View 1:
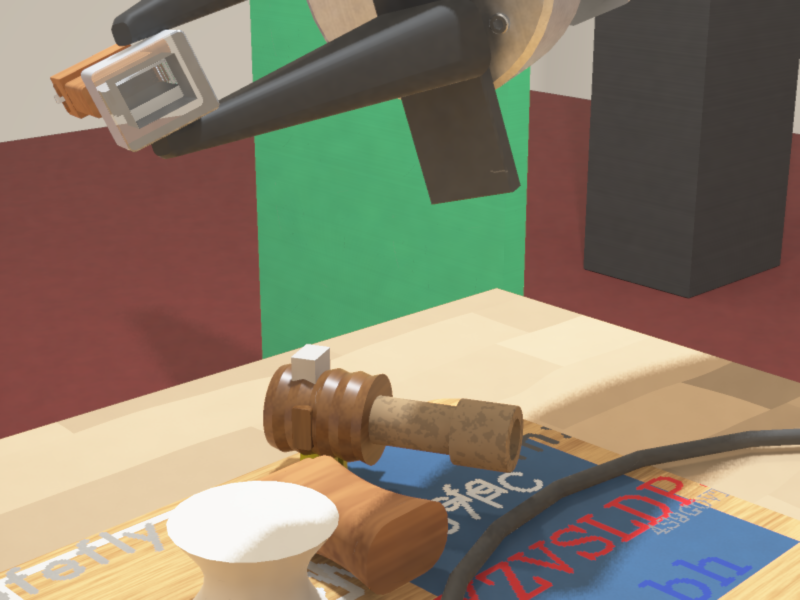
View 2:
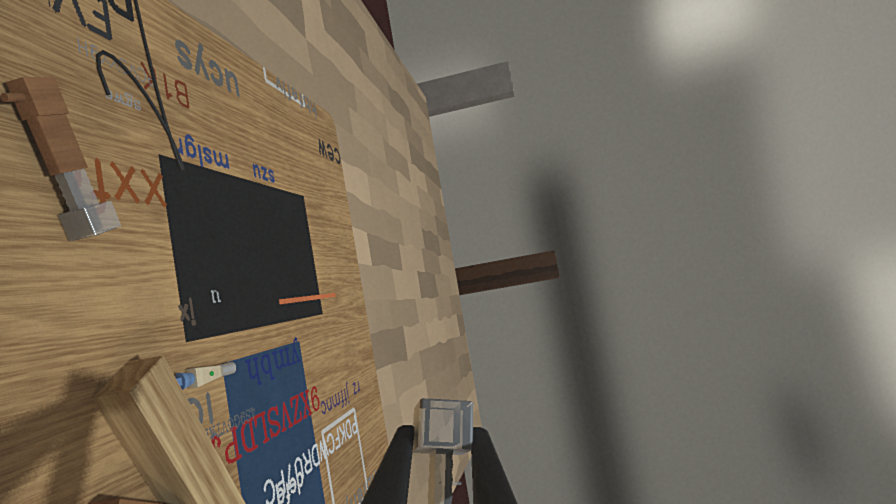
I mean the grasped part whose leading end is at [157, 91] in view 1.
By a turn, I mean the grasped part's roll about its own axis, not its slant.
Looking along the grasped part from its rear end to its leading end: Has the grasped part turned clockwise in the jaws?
yes
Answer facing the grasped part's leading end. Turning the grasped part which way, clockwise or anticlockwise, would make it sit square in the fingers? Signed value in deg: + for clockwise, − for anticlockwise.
9
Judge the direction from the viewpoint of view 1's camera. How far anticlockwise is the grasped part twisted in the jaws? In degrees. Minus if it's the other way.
9
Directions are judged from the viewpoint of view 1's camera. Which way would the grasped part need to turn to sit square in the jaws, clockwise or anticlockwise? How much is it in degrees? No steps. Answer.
9° clockwise
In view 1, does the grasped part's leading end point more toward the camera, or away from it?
toward
